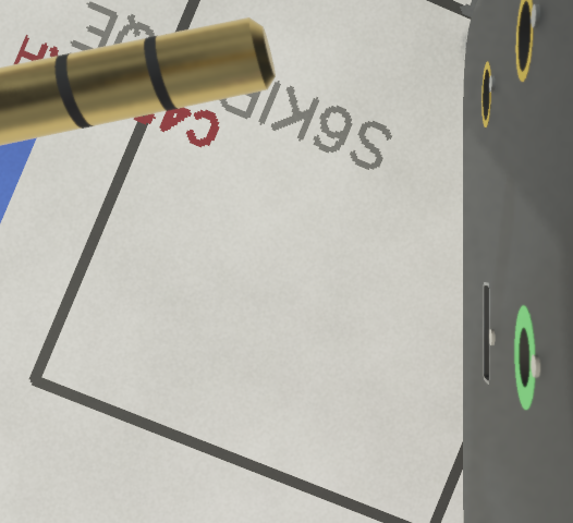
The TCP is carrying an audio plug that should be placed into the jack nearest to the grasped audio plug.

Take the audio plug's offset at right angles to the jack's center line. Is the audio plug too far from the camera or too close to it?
Too close to the camera, by 5.9 mm.
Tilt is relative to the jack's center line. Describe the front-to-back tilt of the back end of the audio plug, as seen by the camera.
Leaning toward the camera
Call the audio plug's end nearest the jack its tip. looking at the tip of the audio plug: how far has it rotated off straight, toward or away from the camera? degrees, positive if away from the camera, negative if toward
+4.2°
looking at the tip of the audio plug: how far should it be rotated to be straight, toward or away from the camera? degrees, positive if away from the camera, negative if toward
-4.2°
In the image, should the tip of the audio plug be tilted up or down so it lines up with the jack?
down
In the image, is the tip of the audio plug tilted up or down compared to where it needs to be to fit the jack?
up
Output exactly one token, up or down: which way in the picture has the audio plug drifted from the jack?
down
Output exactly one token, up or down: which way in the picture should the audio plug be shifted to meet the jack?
up
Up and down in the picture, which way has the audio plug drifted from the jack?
Down
